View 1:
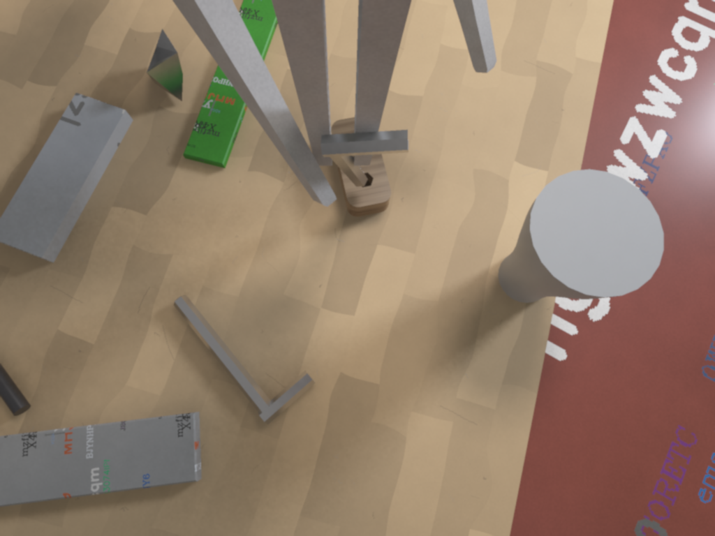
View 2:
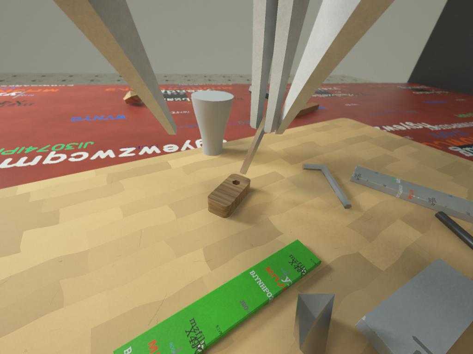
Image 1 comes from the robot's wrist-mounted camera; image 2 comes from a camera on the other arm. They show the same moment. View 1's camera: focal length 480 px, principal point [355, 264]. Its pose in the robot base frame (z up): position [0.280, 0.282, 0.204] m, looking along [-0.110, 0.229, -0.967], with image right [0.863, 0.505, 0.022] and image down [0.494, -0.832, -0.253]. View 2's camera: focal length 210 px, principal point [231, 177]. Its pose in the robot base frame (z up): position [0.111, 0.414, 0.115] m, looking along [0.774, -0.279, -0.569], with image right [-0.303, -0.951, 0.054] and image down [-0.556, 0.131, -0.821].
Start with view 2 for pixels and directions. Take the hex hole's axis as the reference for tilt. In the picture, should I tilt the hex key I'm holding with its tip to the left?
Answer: No
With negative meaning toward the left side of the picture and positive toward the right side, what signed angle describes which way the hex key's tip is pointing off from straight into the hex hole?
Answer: -16°
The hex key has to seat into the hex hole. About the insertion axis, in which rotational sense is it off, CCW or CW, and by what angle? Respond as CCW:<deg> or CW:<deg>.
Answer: CW:12
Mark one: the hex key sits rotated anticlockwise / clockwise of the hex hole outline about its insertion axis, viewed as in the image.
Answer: clockwise
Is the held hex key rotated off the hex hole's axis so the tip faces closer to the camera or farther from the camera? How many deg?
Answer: closer, 7 deg
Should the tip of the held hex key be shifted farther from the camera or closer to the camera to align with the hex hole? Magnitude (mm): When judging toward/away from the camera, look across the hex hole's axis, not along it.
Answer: closer, 1.8 mm
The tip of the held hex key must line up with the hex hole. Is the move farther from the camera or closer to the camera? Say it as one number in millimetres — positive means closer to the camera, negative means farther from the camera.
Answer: 1.8
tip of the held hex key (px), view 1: [360, 179]
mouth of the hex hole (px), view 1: [365, 179]
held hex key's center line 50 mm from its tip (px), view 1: [340, 153]
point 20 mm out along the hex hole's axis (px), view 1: [367, 158]
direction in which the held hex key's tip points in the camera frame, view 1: [0.13, -0.01, 0.99]
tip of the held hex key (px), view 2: [242, 172]
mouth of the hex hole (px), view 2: [236, 182]
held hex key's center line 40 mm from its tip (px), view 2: [262, 127]
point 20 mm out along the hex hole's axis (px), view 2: [238, 161]
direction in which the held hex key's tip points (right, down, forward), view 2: [-0.34, 0.82, 0.46]
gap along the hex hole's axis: 9.2 mm
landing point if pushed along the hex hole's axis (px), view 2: [241, 181]
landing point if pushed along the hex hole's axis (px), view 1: [359, 188]
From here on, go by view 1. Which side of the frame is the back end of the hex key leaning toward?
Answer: Left
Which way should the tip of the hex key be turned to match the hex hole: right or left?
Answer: Left
